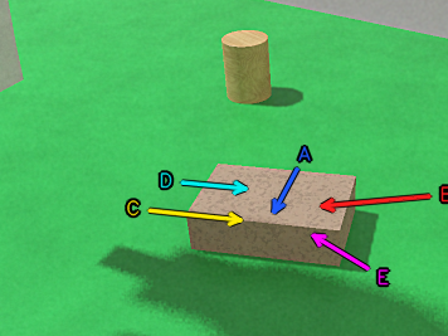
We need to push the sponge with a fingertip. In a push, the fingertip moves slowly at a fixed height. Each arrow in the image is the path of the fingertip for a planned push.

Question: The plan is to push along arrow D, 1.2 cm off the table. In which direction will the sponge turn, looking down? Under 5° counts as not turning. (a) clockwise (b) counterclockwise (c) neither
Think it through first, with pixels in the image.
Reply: The push goes from (182, 182) to (245, 188).
In the image, it goes mostly right.
The center of mass is at (275, 211).
The push's line passes above the center of mass.
Pushing right, above the center of mass, turns it clockwise.
Answer: a
